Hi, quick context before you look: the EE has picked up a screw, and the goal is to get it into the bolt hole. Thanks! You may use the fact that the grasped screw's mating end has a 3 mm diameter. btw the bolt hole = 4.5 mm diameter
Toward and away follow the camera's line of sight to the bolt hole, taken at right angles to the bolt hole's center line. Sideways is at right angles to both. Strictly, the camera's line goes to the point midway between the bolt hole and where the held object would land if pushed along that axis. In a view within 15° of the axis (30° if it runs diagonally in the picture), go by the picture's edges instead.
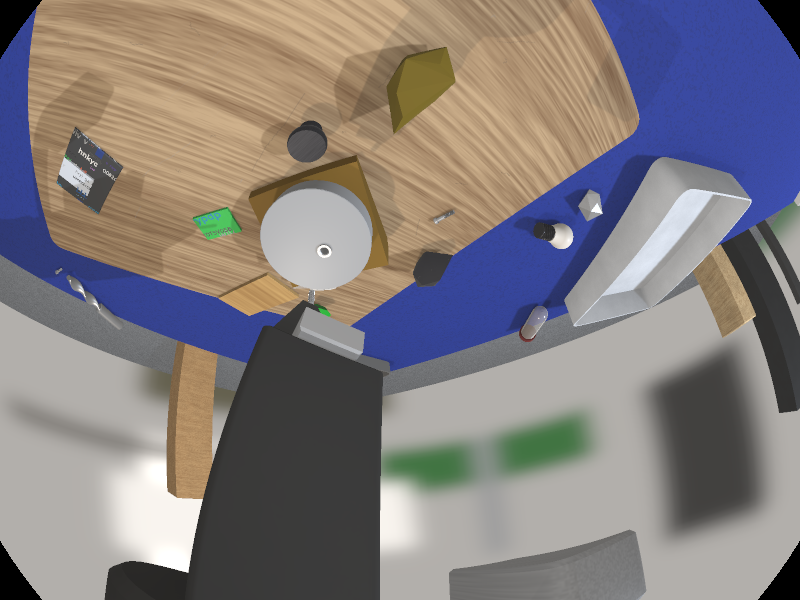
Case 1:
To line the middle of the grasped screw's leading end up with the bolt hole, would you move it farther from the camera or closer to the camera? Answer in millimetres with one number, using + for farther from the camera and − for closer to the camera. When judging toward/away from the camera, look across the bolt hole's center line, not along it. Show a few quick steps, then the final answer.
Leading end at x=311, y=291, bolt hole at x=324, y=251
Gap along the axis ≈ 42.5 mm
Pushed straight in, it lands at x=326, y=246
Its miss has a component of 5.1 px closer to the camera
Scale that way ≈ 1.44 px/mm
Offset = 5.1 / 1.44 = 3.5 mm
Answer: 3.5
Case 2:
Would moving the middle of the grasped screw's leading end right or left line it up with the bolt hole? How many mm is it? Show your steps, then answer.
Leading end at x=311, y=291, bolt hole at x=324, y=251
Gap along the axis ≈ 42.5 mm
Pushed straight in, it lands at x=326, y=246
Its miss has a component of 0.7 px right
Scale that way ≈ 1.67 px/mm
Offset = 0.7 / 1.67 = 0.4 mm
Answer: left, 0.4 mm
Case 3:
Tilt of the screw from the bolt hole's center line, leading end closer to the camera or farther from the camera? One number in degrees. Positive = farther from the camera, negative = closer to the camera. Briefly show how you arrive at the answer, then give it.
If it were straight, the screw would be seen about 40° from end-on
It's seen about 42° from end-on
Its tail end leans 42 - 40 = 2° farther from the camera, so its leading end points closer to the camera
Answer: -2
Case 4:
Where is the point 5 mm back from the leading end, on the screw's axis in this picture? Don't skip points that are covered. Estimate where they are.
x=311, y=299
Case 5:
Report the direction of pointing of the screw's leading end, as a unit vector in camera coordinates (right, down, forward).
[-0.15, -0.69, 0.71]
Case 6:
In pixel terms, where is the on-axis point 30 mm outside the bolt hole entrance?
x=314, y=281
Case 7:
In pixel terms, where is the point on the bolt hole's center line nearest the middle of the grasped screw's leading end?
x=309, y=296
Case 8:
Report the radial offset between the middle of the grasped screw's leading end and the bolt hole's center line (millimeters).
3.6 mm
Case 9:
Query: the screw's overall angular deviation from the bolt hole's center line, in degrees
8 deg
